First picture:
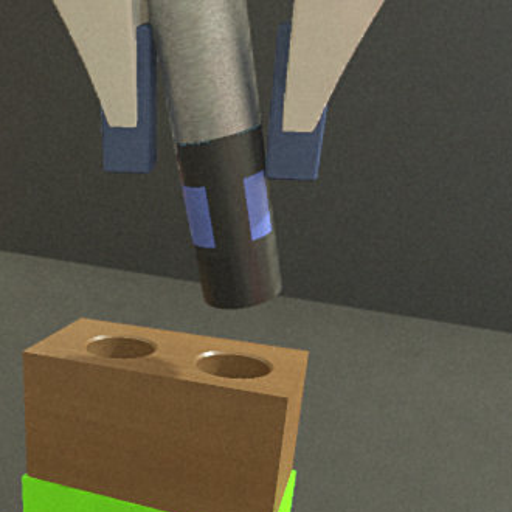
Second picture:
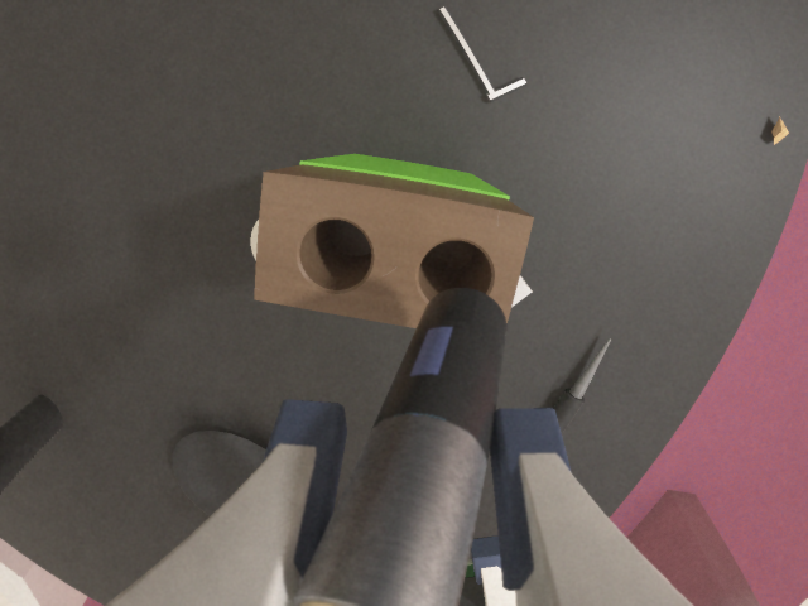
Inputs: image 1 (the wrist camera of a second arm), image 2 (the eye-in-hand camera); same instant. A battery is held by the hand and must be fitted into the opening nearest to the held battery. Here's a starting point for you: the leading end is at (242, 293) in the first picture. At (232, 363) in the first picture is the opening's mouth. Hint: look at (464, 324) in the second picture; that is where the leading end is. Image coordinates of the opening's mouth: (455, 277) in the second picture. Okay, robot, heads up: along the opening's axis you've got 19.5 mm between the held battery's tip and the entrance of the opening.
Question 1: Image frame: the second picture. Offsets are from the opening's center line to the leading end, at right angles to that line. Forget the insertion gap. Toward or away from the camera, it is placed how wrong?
Too far away from the camera
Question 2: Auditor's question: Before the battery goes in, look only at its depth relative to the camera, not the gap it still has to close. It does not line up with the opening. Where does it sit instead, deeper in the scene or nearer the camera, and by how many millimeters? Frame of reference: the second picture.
Deeper in the scene, 4.6 mm
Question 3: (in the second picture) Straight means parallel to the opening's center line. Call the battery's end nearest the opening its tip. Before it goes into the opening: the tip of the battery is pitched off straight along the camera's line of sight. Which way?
Toward the lens
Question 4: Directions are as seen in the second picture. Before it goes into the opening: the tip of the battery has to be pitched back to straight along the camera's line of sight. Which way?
Away from the lens
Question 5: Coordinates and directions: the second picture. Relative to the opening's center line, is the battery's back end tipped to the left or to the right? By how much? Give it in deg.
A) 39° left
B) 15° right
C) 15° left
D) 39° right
C
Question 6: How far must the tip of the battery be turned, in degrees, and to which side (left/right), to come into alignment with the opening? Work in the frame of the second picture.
15 degrees, left
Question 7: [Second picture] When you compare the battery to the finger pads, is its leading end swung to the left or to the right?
right
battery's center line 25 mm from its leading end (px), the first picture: (225, 188)
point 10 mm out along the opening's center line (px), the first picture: (236, 326)
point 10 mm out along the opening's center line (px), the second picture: (458, 289)
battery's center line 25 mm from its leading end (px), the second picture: (442, 403)
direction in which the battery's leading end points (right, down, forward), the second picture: [0.26, -0.50, 0.83]
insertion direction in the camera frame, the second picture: [0.04, -0.35, 0.93]
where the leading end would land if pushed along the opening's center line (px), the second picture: (457, 293)
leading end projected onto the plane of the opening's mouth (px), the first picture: (235, 370)
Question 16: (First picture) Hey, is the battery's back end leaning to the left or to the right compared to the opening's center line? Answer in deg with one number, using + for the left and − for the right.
13
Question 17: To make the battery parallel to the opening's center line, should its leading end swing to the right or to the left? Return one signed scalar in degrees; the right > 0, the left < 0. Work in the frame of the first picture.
-13
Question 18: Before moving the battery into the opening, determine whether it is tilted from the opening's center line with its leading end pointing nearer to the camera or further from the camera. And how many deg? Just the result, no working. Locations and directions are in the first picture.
further, 10°
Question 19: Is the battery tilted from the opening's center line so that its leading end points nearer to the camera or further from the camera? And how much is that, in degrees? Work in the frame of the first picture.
further, 10°
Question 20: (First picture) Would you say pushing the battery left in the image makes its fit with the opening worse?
No
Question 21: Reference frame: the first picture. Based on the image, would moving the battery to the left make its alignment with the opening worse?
No
